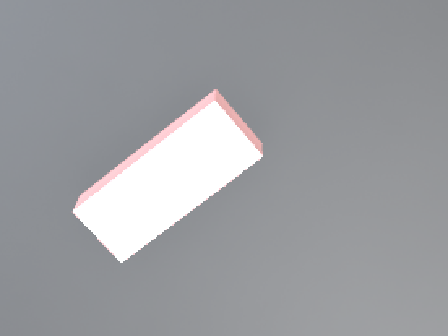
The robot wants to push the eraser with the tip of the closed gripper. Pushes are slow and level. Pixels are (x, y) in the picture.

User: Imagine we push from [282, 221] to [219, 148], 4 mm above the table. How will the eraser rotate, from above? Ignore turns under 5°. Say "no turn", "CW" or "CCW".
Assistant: CCW
